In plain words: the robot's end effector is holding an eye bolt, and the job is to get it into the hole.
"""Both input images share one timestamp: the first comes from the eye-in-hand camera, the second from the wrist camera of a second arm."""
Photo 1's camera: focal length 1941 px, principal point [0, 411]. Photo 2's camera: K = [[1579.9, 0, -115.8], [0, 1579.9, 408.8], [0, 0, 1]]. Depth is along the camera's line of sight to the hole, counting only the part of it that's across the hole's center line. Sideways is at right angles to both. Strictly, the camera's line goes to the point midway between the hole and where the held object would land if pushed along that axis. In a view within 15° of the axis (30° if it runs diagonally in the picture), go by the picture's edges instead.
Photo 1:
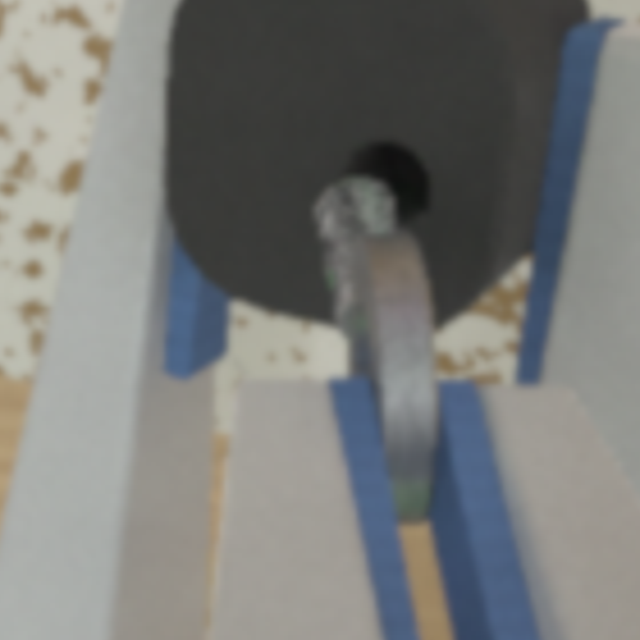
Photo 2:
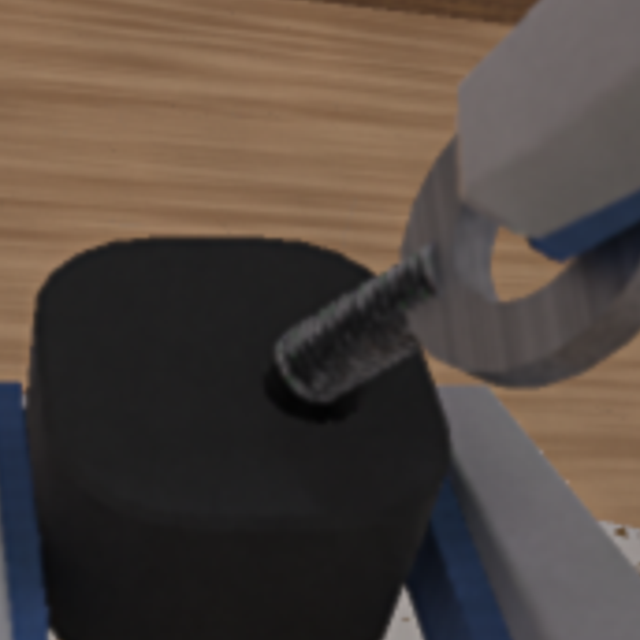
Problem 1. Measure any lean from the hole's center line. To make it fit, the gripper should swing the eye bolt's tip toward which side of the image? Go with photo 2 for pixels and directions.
Right
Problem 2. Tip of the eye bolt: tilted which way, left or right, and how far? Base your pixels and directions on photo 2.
34° to the left
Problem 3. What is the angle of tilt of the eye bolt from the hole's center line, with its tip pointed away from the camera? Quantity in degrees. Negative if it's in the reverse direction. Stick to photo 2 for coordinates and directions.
+4
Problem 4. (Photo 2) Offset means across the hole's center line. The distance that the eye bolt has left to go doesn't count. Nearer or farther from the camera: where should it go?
farther
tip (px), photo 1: [354, 207]
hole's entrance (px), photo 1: [386, 186]
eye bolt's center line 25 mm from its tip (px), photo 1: [406, 462]
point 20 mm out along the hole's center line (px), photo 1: [253, 284]
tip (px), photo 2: [305, 367]
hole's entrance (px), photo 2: [313, 386]
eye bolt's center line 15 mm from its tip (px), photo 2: [501, 250]
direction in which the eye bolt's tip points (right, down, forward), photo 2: [-0.50, 0.40, 0.77]
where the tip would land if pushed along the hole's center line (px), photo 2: [297, 396]
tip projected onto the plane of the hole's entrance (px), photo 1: [369, 196]
